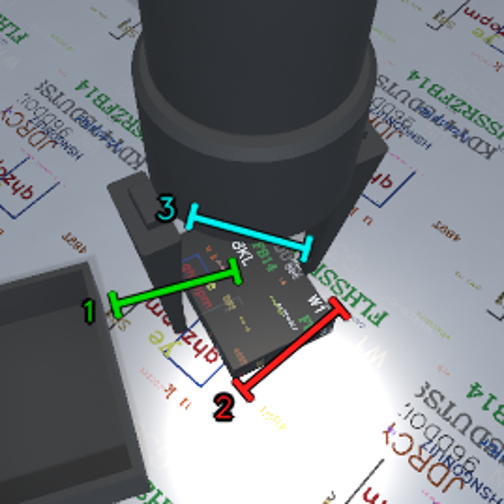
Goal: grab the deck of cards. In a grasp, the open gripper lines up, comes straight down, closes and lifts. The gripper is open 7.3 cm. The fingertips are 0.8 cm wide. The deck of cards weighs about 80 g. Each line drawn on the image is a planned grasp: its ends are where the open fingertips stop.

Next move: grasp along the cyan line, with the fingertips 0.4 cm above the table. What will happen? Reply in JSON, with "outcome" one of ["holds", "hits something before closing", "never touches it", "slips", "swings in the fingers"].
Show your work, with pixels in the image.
Open fingertips: (191, 216) and (306, 248)
Way in: clear.
The fingers overlap it by 1.4 cm from their tips.
They meet a corner or a slope.
That's too steep for friction to hold.
Answer: {"outcome": "slips"}
